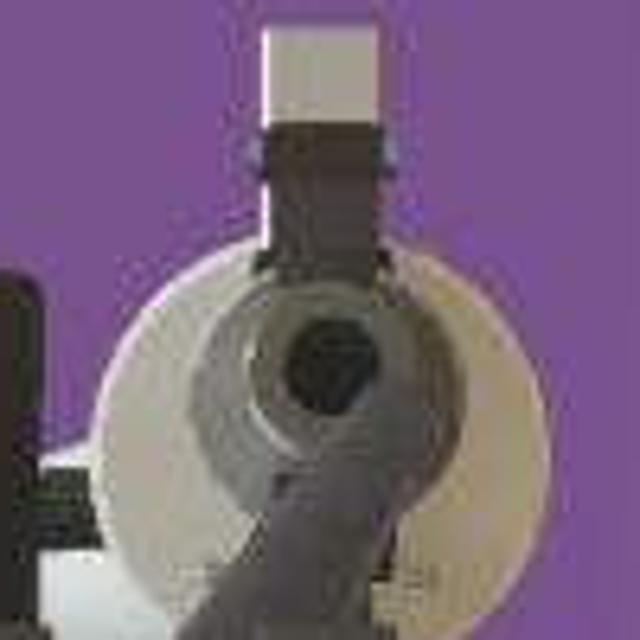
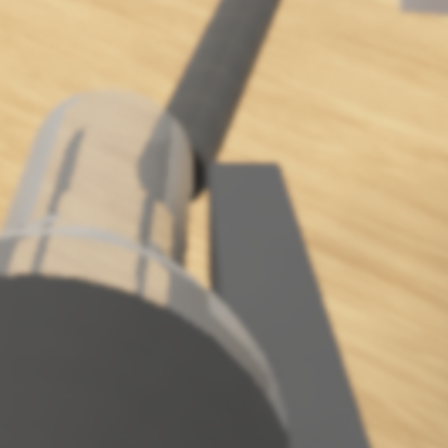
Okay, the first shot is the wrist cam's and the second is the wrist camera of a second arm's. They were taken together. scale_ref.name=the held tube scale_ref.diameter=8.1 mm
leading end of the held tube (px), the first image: (398, 420)
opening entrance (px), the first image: (332, 366)
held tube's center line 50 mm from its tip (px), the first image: (339, 514)
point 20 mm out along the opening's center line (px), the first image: (334, 351)
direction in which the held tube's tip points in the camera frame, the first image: [0.13, -0.11, 0.99]
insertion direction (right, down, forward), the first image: [0.01, 0.07, 1.00]
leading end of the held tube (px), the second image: (172, 173)
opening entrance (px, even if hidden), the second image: (111, 164)
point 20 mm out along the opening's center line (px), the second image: (124, 99)
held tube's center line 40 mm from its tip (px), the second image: (236, 32)
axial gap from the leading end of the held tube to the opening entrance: 12.4 mm
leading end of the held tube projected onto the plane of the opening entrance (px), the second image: (168, 219)
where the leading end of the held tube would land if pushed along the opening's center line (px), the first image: (393, 426)

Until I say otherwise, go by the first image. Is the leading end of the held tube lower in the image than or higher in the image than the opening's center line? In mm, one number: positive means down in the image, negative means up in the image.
5.6

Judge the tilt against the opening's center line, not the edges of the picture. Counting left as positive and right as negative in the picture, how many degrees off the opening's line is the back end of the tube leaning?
7°

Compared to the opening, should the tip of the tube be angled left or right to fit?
Left.

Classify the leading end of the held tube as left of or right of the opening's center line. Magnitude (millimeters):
right, 5.7 mm

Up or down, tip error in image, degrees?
Up 10°

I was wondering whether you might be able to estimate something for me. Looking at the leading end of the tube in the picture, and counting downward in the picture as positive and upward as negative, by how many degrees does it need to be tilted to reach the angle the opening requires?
+10°

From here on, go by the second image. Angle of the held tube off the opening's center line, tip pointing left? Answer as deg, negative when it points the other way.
9

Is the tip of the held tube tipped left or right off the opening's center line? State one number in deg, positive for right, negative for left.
-9

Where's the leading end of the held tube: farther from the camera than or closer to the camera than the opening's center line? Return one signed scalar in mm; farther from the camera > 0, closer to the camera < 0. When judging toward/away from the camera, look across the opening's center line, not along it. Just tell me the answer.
4.9

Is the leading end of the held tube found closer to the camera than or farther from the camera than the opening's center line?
farther
